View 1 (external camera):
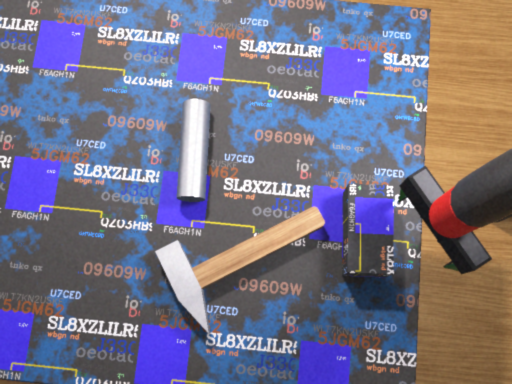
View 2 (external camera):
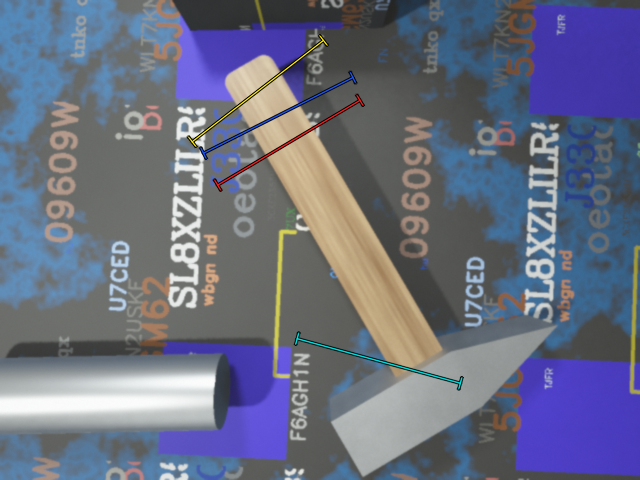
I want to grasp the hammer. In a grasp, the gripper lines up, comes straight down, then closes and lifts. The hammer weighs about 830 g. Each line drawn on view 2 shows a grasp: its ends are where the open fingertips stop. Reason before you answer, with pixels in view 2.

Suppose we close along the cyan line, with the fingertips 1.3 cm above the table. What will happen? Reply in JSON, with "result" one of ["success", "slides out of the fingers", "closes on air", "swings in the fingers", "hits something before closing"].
Open fingertips: [297, 338] and [460, 383]
Way in: a finger hits the hammer at [476, 381].
Answer: {"result": "hits something before closing"}
